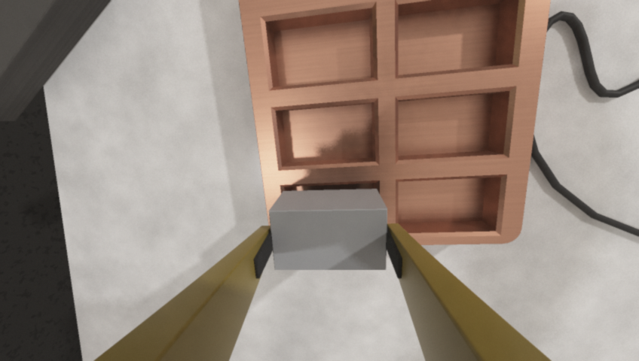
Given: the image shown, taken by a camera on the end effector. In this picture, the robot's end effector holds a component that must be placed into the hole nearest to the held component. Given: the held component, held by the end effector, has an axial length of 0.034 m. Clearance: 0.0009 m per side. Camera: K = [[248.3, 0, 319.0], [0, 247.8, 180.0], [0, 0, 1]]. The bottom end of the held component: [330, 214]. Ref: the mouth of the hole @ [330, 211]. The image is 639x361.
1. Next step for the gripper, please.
Tilt the component's tail end 2 degrees left, pivoting on its leading end. Then slide it straight in.
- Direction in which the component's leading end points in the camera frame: [0.07, -0.25, 0.97]
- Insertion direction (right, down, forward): [0.11, -0.24, 0.96]
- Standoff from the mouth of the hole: 5 mm
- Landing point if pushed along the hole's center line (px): [330, 211]
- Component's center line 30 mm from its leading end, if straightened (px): [326, 236]
